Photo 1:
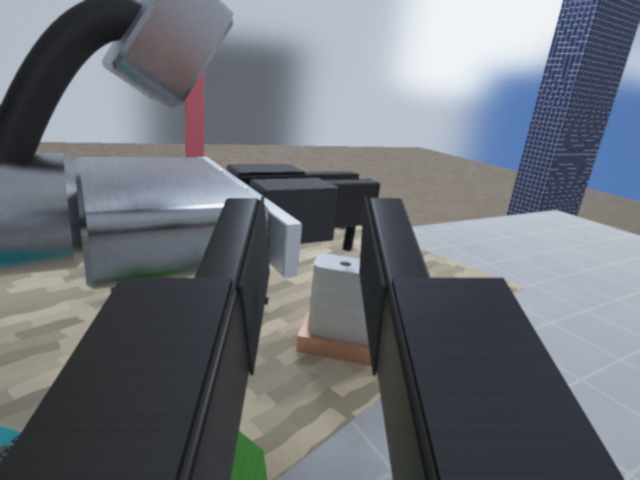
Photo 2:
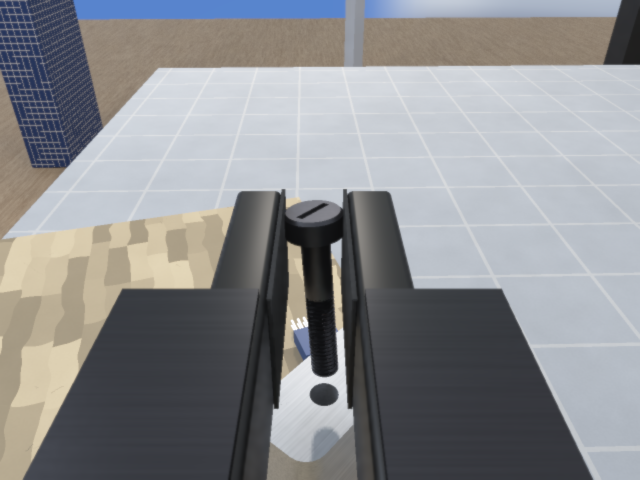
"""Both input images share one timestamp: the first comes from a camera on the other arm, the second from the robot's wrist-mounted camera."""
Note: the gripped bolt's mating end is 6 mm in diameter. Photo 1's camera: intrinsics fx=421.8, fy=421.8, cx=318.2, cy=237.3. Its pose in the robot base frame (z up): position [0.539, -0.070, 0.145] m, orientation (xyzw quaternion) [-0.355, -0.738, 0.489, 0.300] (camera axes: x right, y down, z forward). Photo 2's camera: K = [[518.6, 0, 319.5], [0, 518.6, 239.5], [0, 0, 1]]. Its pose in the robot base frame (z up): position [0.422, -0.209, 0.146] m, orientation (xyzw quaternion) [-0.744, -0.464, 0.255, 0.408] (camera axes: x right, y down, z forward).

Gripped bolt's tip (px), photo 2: (325, 368)
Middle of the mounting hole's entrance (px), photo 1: (345, 263)
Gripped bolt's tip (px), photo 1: (347, 249)
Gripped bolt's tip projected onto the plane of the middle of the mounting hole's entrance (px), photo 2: (324, 395)
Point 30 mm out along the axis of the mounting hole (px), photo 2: (324, 289)
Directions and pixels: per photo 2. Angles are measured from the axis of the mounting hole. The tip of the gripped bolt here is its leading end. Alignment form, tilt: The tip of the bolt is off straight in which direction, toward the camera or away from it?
The tip is off straight by 5° toward the camera.
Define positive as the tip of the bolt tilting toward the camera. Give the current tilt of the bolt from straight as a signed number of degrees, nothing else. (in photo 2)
5
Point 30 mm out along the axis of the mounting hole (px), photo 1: (352, 211)
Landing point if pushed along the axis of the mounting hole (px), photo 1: (345, 264)
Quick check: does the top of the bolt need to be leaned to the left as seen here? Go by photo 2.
No.
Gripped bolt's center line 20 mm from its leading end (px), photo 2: (319, 291)
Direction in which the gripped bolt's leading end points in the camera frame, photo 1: [-0.15, 0.96, 0.24]
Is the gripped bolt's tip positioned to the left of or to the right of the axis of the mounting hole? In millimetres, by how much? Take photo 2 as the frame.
0.2 mm right
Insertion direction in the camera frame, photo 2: [0.00, 0.84, 0.54]
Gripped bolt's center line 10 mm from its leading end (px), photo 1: (350, 232)
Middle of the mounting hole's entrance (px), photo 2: (324, 394)
